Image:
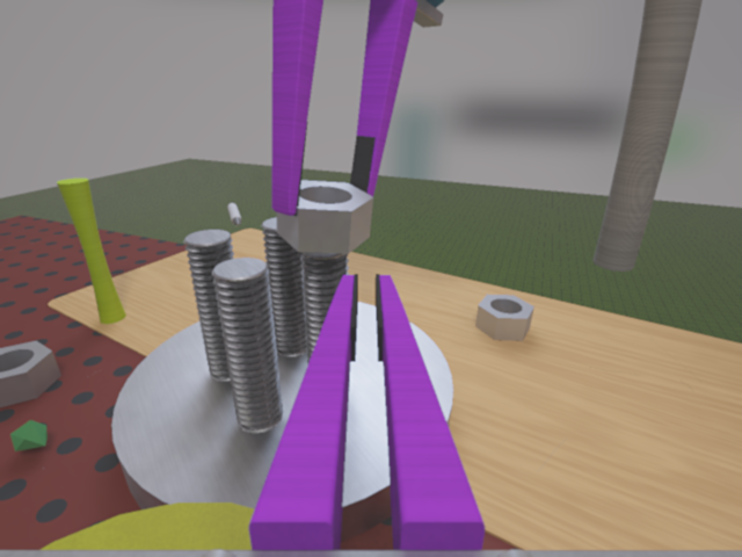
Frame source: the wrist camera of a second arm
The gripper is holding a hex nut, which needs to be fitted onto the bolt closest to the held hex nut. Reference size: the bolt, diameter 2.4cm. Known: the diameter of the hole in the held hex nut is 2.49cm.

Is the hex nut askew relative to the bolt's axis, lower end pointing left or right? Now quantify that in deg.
4° left
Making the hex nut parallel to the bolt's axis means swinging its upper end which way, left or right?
left
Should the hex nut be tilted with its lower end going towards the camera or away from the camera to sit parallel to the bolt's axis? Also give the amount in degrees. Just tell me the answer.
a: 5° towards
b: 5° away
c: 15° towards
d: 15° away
a
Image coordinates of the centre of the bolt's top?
(324, 247)
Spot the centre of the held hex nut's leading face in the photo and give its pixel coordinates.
(323, 235)
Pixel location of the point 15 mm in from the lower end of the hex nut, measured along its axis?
(324, 205)
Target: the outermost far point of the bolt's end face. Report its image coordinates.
(323, 240)
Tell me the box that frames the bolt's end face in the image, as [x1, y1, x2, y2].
[301, 240, 346, 256]
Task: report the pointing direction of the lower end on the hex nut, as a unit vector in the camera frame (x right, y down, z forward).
[-0.09, 0.86, 0.50]
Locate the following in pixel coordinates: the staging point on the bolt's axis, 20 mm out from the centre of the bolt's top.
(322, 207)
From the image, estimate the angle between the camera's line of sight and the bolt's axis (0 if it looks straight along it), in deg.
69
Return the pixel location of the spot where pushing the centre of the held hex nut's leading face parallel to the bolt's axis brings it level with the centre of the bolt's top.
(324, 247)
